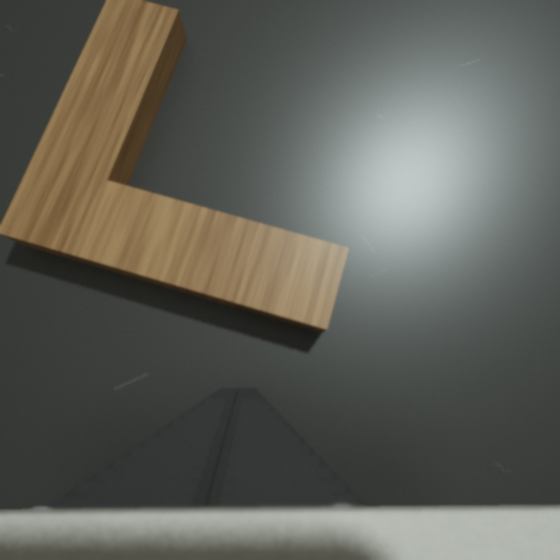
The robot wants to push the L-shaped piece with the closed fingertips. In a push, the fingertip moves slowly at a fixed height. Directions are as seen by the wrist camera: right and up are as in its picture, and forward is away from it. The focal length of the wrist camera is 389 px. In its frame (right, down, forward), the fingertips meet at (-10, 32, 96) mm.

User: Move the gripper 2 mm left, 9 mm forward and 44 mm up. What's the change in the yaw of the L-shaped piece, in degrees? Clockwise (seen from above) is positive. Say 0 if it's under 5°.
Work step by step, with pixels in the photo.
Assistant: The push goes from (238, 407) to (233, 236).
In the photo, it goes mostly up.
The center of mass is at (152, 183).
The push's line passes right of the center of mass.
Pushing up, right of the center of mass, turns it counterclockwise.
Answer: -19

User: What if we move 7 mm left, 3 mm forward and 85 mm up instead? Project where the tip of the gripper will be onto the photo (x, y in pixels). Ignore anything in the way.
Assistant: (214, 71)
